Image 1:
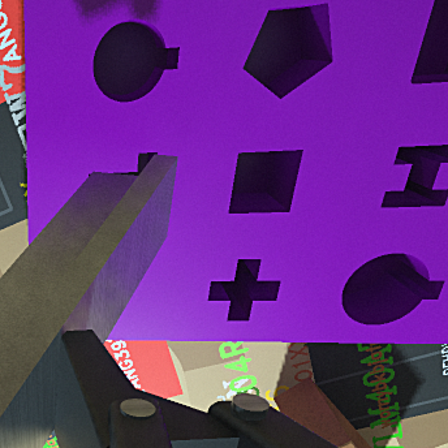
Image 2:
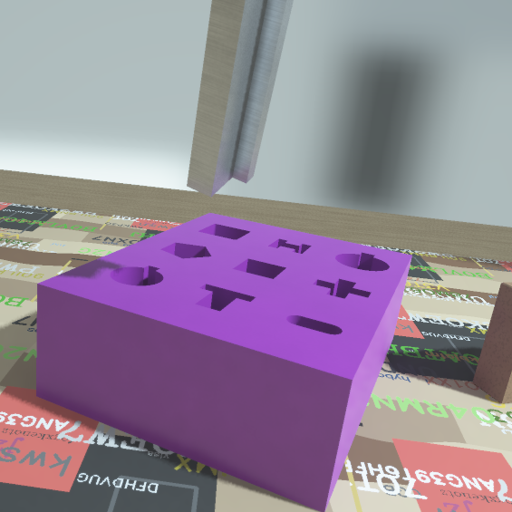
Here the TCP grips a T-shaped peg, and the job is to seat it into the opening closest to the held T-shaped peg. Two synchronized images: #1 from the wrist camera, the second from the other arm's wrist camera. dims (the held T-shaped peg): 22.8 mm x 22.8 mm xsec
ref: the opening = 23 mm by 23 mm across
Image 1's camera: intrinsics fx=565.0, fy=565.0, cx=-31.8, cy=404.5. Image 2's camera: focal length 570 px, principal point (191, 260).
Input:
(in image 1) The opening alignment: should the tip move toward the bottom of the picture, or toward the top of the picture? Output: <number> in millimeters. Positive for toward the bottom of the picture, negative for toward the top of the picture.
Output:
8
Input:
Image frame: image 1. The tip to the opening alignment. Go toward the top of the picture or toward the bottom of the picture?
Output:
Down
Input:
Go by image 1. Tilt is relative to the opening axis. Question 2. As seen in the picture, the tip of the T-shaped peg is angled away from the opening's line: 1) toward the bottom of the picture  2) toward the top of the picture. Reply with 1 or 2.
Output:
2
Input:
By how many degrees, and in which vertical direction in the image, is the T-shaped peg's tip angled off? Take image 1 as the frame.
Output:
13° up
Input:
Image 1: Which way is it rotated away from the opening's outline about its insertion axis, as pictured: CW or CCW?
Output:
CW
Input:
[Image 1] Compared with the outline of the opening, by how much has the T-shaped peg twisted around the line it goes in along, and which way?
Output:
Clockwise, 2°.
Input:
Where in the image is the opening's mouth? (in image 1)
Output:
(120, 188)
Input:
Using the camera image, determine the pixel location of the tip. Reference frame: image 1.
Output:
(131, 193)
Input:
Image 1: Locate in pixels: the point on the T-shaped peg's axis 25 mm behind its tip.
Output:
(100, 236)
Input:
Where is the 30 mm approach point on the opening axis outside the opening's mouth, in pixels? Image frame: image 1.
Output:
(125, 208)
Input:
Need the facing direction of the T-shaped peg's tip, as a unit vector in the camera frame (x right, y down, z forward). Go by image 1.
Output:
[0.48, -0.65, 0.58]
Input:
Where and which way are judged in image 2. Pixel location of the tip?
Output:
(213, 178)
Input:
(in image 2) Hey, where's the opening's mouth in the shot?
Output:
(219, 298)
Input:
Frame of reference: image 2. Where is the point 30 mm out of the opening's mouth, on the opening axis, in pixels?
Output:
(228, 226)
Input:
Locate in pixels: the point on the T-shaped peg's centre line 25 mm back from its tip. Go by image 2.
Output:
(224, 119)
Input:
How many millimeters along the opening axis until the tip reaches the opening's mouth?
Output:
47 mm
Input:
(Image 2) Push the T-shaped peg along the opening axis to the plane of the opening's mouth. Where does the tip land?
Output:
(201, 293)
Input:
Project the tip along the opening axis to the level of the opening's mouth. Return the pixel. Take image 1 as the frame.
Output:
(123, 163)
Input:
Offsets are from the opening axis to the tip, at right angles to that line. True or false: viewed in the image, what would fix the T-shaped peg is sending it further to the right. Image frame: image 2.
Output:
True
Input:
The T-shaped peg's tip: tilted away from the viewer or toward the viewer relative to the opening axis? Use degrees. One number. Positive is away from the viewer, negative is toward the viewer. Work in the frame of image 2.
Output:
23
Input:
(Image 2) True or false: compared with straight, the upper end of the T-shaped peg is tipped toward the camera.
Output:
True
